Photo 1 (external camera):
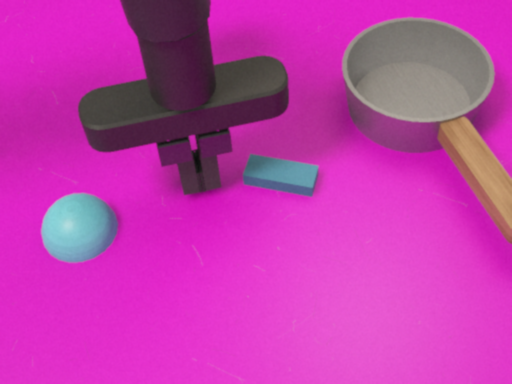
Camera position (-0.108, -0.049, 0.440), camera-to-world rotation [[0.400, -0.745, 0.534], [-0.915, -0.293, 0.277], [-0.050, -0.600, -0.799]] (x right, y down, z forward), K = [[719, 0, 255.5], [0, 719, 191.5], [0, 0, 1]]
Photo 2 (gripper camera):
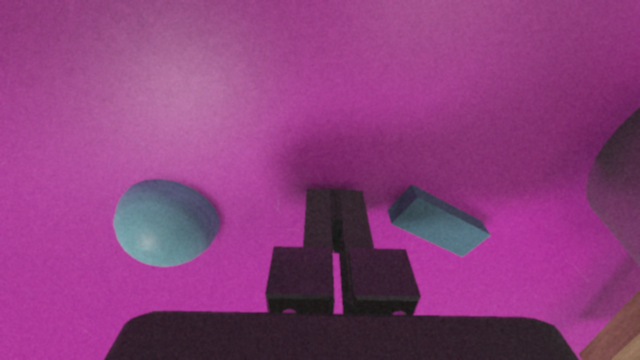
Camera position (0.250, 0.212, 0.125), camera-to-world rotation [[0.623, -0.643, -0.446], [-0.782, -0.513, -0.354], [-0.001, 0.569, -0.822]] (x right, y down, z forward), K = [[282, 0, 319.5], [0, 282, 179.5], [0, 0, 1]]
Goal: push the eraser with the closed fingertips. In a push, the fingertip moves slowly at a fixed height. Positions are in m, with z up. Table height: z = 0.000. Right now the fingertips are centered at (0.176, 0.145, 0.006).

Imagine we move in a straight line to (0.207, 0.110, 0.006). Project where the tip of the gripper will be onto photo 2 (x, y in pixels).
(418, 203)

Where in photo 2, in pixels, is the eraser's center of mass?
(438, 222)

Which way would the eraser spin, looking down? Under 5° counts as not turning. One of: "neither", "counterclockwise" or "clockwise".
clockwise
